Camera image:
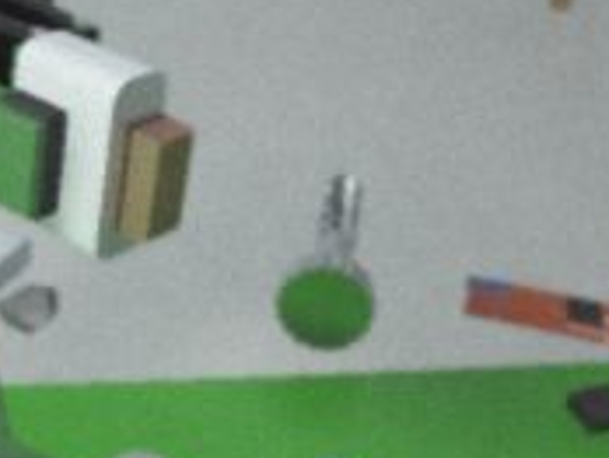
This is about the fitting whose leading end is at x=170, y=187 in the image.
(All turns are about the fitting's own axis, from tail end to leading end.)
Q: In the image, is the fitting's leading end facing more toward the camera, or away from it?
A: Toward
